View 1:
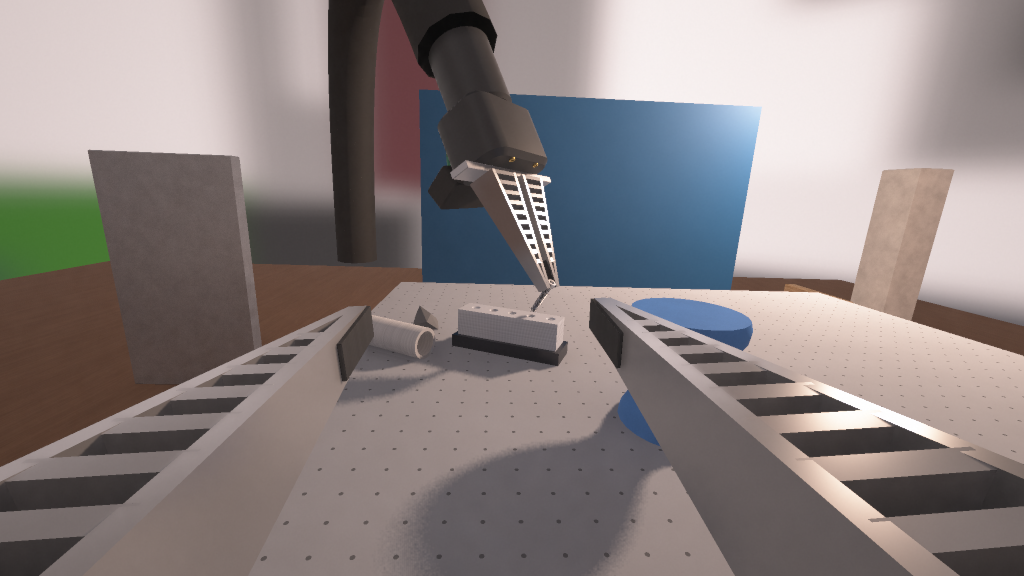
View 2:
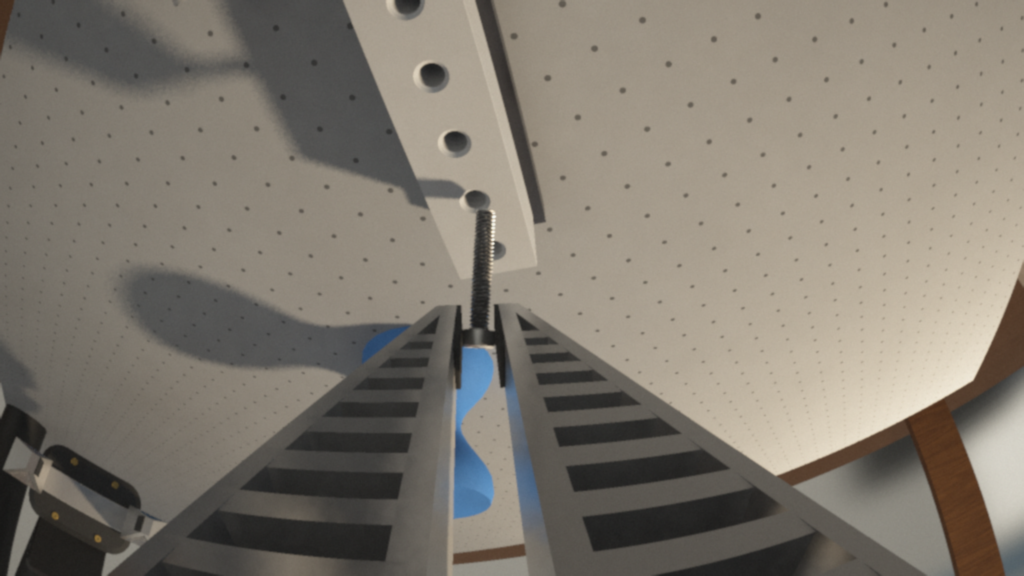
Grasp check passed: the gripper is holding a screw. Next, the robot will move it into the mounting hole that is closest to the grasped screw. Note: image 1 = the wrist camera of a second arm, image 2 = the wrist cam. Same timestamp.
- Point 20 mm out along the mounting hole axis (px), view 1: [532, 293]
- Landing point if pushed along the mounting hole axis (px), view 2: [486, 200]
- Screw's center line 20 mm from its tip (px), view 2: [481, 291]
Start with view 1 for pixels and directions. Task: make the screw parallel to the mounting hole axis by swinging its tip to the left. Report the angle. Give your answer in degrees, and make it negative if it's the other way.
-26
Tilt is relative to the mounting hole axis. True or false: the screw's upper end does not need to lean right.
true
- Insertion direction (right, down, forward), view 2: [-0.02, -0.74, 0.68]
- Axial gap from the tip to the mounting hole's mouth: 4.5 mm
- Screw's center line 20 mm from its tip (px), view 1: [544, 293]
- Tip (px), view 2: [485, 211]
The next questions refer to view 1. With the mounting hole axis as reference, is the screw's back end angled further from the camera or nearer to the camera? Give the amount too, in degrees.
Nearer, 22°
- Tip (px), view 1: [532, 310]
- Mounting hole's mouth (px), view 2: [474, 201]
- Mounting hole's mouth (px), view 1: [531, 315]
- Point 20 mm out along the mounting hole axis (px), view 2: [471, 255]
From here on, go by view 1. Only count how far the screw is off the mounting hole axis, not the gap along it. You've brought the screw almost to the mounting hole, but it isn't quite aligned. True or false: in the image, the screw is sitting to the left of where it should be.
False
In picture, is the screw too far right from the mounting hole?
Yes
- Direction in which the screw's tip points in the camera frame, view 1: [-0.44, 0.71, 0.54]
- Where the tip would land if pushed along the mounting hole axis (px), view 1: [532, 315]
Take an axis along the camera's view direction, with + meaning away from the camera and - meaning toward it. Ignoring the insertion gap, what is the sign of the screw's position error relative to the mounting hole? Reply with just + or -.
+
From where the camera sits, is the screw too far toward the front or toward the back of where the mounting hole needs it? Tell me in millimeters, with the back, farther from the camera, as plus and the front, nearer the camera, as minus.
+2.6 mm
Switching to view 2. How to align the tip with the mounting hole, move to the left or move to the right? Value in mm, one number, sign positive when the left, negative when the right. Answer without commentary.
2.8
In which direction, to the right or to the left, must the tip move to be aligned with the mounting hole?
Left
